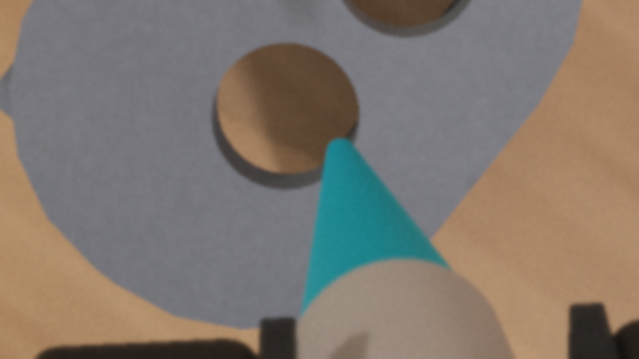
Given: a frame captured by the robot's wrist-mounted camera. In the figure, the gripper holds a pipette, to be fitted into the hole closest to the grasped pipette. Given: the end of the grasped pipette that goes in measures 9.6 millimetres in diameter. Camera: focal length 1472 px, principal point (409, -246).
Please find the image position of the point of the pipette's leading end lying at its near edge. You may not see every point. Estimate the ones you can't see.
(343, 138)

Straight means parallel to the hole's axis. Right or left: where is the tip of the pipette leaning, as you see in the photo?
left

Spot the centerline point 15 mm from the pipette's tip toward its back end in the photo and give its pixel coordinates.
(364, 241)

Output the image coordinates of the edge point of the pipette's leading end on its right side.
(354, 153)

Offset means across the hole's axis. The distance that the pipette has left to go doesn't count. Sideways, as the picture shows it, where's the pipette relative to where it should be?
Too far right

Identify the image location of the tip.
(340, 151)

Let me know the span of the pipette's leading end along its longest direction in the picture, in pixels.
29

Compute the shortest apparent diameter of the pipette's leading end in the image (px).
27

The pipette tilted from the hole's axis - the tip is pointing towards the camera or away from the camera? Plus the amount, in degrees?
1.4° towards

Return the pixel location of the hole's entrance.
(285, 116)

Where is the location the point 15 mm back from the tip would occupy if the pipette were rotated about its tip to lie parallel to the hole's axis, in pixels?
(332, 230)

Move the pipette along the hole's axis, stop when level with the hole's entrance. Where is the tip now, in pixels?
(343, 122)

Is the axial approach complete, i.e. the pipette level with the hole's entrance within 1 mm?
no

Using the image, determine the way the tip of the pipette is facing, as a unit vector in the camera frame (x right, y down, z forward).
[-0.14, -0.08, 0.99]
